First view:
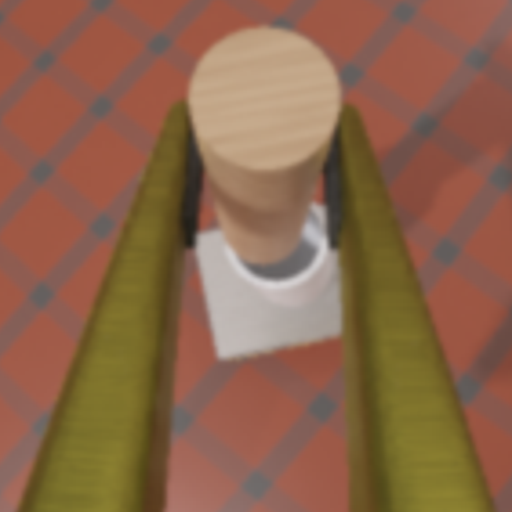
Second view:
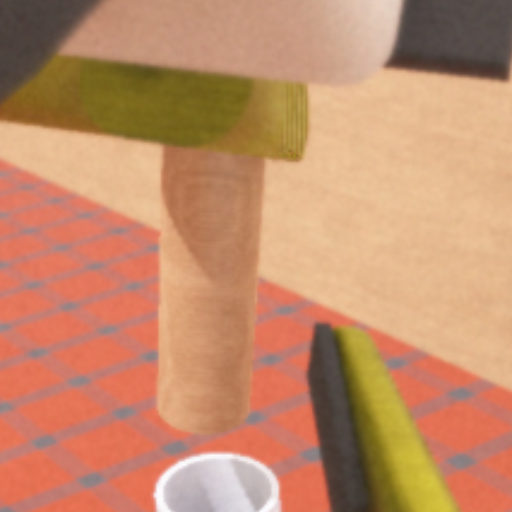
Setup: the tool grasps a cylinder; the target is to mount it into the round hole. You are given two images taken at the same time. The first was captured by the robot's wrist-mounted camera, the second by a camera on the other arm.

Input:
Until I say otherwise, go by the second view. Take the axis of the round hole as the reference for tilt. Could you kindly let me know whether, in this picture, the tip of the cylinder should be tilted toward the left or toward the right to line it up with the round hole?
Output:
The tip should be tilted toward the right.
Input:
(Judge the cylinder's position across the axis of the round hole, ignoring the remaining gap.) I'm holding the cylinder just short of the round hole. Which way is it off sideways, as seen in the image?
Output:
Left.
